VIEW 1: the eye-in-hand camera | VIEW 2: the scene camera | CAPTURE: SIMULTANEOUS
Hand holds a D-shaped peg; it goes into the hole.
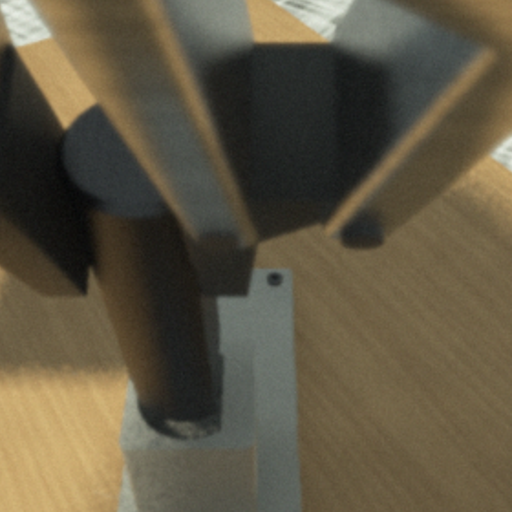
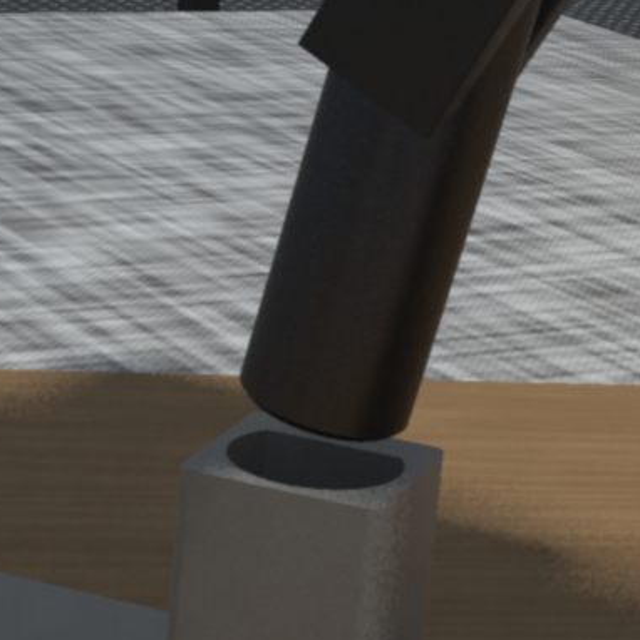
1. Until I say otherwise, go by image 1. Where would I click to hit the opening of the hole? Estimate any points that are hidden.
[191, 391]
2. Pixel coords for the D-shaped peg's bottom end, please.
[187, 372]
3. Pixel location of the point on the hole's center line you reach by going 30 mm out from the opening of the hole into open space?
[178, 297]
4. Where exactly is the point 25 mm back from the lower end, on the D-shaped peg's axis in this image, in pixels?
[175, 311]
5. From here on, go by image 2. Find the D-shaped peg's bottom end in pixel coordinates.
[321, 406]
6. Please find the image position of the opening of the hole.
[315, 458]
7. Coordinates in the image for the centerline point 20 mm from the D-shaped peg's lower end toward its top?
[364, 263]
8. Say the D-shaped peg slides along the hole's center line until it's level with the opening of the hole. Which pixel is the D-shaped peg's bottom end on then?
[316, 458]
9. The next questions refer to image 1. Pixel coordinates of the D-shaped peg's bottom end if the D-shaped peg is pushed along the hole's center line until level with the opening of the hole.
[190, 392]
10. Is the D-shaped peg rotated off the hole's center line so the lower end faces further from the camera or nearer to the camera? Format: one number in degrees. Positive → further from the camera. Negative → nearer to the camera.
11
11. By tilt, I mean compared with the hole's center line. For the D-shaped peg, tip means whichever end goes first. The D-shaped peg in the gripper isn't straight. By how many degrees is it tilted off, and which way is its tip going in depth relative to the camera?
11°, tip away from the camera
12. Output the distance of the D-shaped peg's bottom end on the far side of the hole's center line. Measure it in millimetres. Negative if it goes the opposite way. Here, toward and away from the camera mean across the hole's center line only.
-0.2
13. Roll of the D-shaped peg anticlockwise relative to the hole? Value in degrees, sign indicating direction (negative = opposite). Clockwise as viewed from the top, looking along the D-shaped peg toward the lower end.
-1
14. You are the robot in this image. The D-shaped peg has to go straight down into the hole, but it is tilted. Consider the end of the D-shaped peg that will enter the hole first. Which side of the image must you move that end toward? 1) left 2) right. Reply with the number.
1
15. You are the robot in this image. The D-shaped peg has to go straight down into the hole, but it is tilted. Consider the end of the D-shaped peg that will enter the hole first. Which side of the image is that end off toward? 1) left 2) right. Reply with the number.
2
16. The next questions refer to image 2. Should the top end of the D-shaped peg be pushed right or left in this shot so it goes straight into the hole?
Left.
